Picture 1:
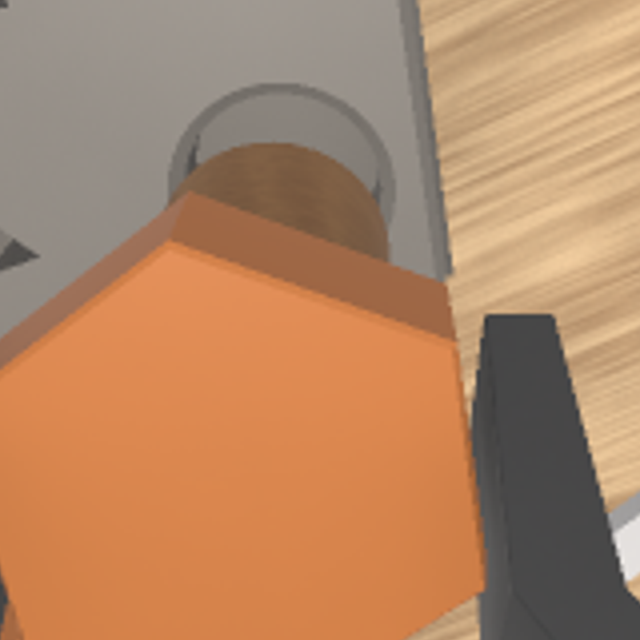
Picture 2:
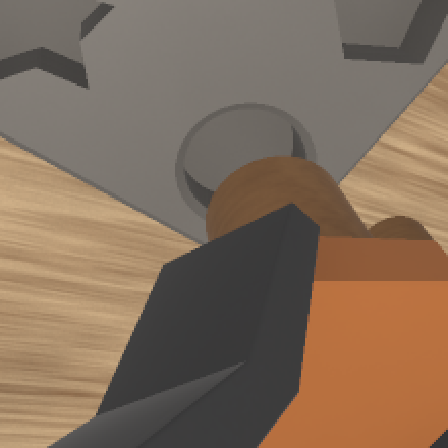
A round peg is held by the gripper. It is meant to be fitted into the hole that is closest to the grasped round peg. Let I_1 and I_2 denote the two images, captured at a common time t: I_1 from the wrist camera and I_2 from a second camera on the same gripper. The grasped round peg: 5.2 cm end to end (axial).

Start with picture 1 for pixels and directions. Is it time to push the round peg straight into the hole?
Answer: Not yet. Move the round peg 1 mm away from the camera. Then push it straight in.
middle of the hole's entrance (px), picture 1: [281, 193]
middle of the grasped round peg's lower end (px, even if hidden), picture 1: [274, 245]
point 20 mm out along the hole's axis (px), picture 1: [271, 247]
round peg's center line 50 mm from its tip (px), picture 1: [230, 488]
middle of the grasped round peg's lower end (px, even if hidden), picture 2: [275, 214]
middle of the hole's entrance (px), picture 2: [249, 169]
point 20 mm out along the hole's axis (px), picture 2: [267, 211]
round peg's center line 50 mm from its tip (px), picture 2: [354, 387]
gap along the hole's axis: 22 mm
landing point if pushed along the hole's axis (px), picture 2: [254, 168]
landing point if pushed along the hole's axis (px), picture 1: [285, 186]
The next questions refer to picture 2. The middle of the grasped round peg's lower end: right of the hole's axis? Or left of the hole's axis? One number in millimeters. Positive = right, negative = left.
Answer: +1
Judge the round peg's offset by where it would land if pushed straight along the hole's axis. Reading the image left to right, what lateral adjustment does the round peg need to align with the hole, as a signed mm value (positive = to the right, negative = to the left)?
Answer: -1 mm
